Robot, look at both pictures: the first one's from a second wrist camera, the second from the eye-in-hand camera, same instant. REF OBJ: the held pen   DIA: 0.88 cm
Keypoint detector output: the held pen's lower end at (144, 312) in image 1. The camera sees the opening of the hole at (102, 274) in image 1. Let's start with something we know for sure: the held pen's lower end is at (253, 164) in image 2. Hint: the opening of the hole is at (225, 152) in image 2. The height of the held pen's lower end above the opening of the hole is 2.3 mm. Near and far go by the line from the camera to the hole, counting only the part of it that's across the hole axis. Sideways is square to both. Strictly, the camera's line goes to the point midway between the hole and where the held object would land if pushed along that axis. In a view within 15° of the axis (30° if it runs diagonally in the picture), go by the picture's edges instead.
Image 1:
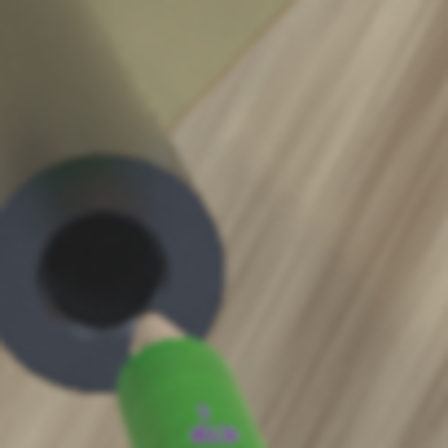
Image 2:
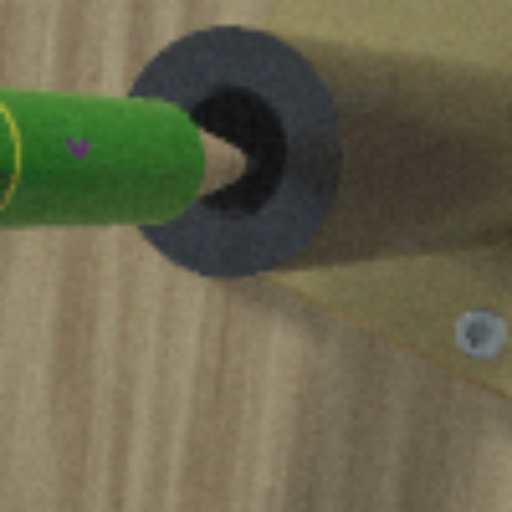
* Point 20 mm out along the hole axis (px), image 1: (145, 381)
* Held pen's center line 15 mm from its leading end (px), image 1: (174, 390)
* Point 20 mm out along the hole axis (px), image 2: (99, 150)
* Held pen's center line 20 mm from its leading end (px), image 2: (119, 161)
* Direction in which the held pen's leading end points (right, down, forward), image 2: [0.46, 0.03, 0.89]
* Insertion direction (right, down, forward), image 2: [0.43, 0.02, 0.90]
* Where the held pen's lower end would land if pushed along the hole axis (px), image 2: (266, 164)
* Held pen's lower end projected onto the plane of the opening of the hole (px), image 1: (139, 300)

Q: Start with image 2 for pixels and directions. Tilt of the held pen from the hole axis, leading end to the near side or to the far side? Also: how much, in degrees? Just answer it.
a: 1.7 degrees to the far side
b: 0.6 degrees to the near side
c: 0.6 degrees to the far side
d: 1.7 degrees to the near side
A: d

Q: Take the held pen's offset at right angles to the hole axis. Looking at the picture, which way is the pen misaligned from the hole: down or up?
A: Down

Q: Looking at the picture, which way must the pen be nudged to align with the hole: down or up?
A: Up

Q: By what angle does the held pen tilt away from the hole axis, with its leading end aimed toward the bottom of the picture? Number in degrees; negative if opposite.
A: 0.7

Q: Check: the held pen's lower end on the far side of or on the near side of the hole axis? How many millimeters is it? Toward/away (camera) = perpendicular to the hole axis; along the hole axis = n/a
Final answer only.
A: Near side, 3.5 mm

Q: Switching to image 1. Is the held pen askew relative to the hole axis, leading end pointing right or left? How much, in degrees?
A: Right, 0.8 degrees
